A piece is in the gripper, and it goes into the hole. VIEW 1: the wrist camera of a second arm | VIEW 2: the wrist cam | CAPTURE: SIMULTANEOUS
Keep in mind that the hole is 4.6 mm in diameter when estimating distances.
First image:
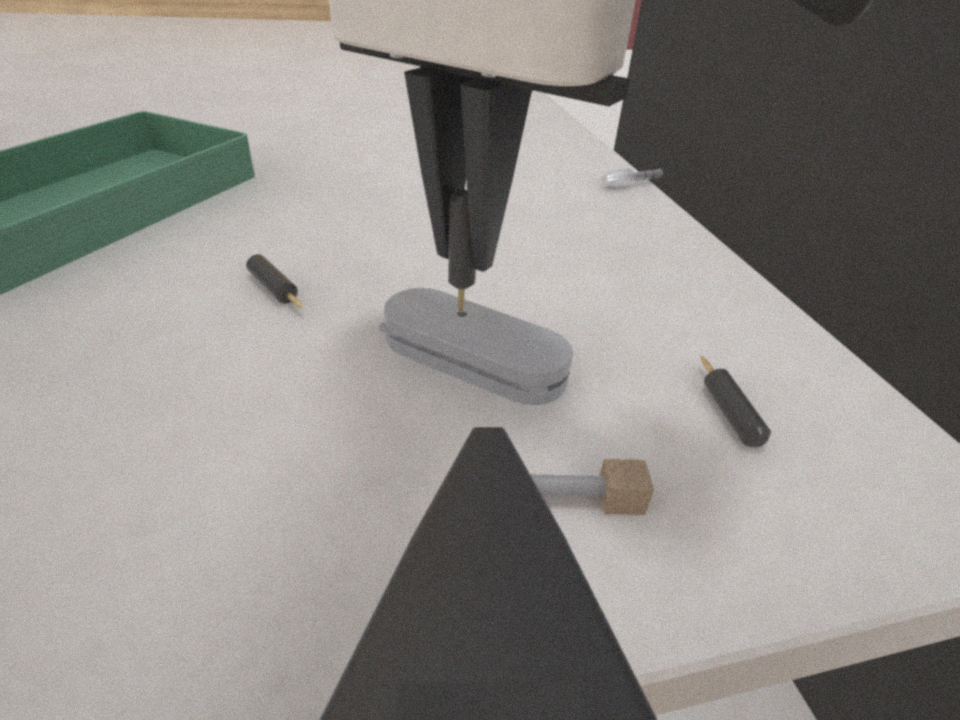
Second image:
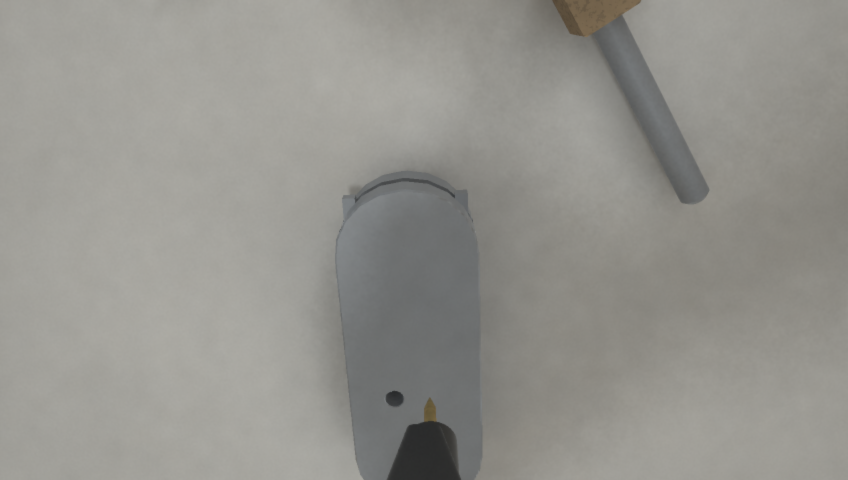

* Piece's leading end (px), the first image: (460, 313)
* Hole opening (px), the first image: (462, 313)
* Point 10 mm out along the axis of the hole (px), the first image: (462, 294)
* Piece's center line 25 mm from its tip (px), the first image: (462, 261)
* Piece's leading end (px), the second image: (429, 398)
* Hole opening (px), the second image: (394, 399)
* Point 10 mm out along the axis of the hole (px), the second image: (392, 424)
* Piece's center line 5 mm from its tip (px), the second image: (430, 410)
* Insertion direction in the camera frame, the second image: [0.00, -0.35, 0.94]
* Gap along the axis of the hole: 6.6 mm
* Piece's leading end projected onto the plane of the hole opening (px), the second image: (429, 382)
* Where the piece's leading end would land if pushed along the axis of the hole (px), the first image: (460, 326)

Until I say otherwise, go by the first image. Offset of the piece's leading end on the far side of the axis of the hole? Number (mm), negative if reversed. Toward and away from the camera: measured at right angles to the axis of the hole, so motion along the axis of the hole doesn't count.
-10.1

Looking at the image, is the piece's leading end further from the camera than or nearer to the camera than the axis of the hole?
Nearer
